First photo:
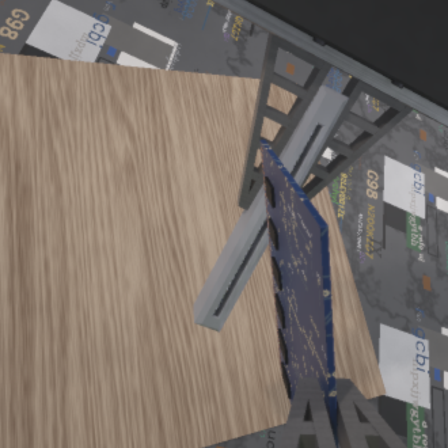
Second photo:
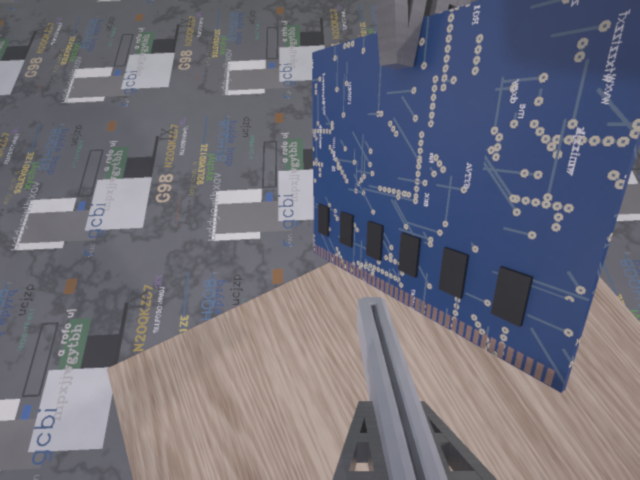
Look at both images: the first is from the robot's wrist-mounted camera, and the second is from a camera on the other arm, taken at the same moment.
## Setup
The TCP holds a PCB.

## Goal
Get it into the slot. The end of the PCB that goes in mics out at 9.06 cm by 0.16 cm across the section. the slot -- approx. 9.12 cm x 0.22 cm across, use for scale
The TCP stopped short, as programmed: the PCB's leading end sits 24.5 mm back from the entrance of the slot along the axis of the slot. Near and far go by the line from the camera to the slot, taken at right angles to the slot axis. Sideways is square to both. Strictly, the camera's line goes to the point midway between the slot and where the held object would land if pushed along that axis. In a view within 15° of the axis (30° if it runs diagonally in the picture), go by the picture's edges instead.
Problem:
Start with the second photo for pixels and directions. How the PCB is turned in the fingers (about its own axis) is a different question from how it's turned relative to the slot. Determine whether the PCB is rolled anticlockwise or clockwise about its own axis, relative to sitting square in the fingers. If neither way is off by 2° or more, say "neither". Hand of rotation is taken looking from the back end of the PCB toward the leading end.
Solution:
anticlockwise
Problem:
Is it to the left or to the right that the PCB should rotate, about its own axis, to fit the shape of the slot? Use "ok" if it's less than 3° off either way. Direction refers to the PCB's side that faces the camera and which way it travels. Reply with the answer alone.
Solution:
left
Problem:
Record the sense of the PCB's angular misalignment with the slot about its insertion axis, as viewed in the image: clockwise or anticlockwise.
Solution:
anticlockwise
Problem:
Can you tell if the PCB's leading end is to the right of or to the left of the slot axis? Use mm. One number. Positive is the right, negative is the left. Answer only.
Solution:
-1
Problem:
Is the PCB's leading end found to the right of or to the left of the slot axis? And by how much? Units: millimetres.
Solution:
1 mm left
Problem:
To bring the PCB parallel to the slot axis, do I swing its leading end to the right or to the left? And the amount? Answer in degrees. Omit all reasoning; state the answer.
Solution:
0°
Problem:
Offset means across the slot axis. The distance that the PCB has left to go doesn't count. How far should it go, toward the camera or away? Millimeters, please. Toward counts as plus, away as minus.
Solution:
+4 mm
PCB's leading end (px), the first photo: [273, 262]
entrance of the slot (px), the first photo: [265, 225]
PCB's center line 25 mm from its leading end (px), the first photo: [288, 301]
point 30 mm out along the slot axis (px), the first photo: [280, 261]
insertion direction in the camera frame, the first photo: [-0.11, -0.29, 0.95]
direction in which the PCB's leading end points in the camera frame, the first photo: [-0.11, -0.29, 0.95]
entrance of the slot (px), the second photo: [392, 374]
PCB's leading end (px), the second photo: [396, 298]
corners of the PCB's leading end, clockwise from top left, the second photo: [316, 254], [320, 254], [552, 383], [548, 386]
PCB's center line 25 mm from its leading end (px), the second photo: [402, 215]
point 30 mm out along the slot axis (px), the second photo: [400, 286]
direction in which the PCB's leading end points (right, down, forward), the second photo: [0.00, 0.94, 0.35]
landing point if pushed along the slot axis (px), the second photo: [390, 366]
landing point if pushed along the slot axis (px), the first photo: [261, 233]
